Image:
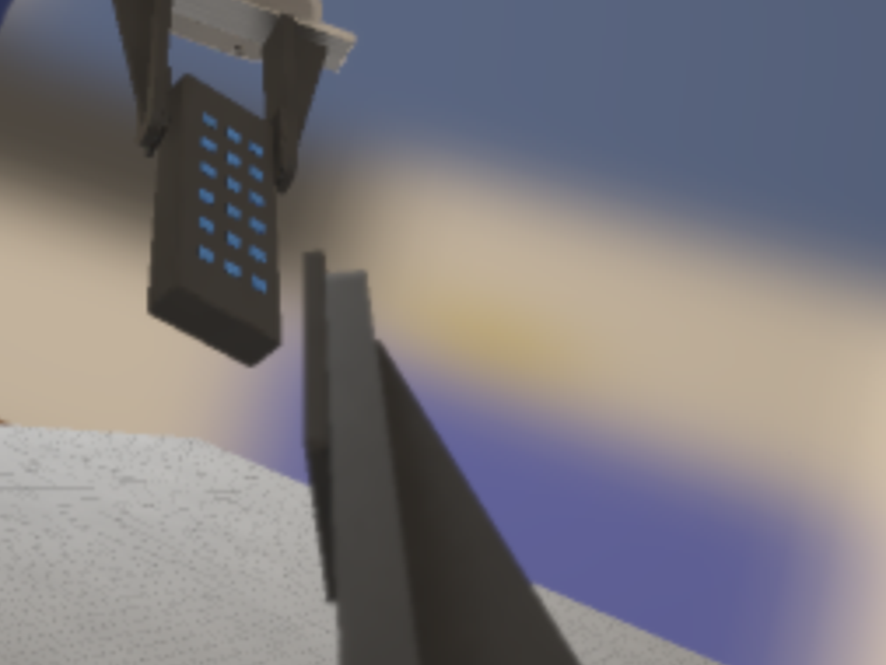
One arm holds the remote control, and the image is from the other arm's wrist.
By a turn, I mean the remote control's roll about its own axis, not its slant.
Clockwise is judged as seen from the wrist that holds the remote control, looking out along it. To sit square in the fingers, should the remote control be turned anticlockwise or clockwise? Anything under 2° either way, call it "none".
clockwise
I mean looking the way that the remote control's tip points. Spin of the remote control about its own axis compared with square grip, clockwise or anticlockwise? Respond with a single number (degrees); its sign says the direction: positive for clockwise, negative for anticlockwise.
-14
